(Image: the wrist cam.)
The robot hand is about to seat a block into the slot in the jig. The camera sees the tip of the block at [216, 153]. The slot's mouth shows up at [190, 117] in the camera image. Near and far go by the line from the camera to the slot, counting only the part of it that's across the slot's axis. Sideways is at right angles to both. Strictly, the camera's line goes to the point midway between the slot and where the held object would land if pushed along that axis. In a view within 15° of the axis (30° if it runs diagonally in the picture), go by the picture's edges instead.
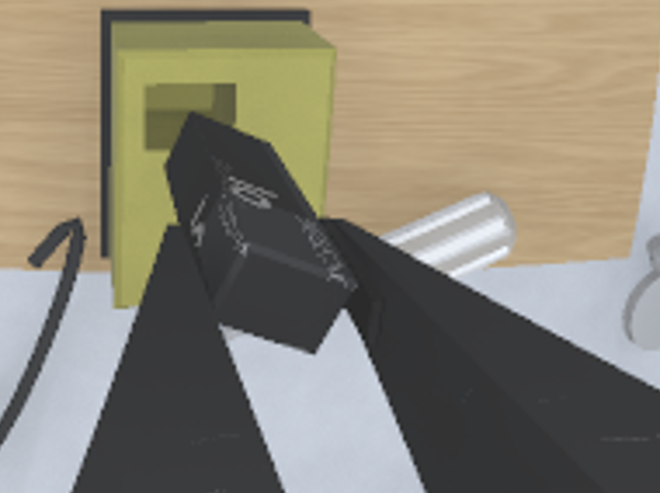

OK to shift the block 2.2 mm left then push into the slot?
Not yet. Roll the block 23.3 degrees counterclockwise, as seen from its back end. Then make that move, and slide it straight in.

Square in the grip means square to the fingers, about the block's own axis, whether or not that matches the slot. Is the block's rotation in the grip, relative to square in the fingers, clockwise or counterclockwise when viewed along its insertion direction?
Clockwise

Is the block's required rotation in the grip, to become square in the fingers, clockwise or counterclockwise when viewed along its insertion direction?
Counterclockwise

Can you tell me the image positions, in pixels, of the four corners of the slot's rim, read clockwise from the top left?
[144, 84], [237, 83], [234, 150], [143, 151]

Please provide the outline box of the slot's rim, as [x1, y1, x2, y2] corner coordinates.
[143, 83, 237, 151]

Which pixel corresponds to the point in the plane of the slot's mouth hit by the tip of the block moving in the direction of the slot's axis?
[199, 115]
